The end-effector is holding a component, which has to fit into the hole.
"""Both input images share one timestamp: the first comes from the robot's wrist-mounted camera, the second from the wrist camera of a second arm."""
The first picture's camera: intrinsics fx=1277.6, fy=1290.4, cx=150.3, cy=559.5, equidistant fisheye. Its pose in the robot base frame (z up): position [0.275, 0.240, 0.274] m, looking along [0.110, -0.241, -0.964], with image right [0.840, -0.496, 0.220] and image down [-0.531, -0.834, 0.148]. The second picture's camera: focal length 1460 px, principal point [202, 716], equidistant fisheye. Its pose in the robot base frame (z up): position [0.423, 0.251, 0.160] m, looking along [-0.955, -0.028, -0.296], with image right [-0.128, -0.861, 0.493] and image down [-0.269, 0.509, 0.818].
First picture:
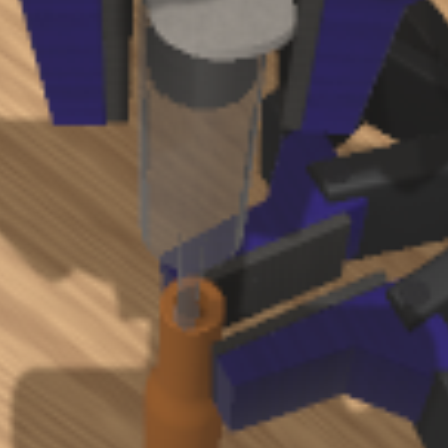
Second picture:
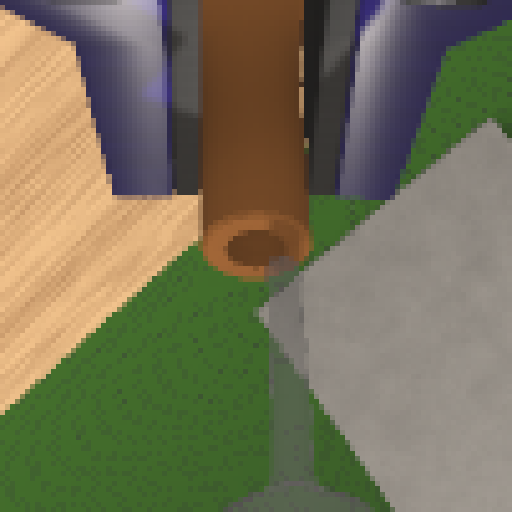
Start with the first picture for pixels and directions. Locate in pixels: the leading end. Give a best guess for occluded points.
[185, 321]
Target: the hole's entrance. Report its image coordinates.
[192, 303]
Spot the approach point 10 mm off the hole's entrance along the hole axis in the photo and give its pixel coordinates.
[195, 267]
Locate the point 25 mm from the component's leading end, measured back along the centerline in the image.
[192, 227]
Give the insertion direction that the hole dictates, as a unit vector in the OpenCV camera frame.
[-0.01, 0.30, 0.95]
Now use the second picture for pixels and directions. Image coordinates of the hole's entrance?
[256, 249]
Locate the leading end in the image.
[283, 266]
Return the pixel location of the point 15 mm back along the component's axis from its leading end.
[290, 415]
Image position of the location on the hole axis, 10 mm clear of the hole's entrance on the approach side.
[260, 347]
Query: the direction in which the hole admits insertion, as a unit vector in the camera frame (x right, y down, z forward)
[-0.01, -0.94, 0.33]
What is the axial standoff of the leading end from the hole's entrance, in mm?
0.2
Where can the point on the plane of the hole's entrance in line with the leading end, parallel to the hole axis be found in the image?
[283, 265]
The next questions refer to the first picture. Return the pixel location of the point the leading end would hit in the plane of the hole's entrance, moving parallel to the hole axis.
[185, 322]
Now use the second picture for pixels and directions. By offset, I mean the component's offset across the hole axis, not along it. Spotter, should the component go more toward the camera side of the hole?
Yes
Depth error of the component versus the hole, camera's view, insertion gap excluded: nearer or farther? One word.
farther
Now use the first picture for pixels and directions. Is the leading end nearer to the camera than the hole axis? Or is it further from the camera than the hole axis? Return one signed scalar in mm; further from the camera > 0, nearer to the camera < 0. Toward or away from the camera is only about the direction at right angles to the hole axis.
-3.2
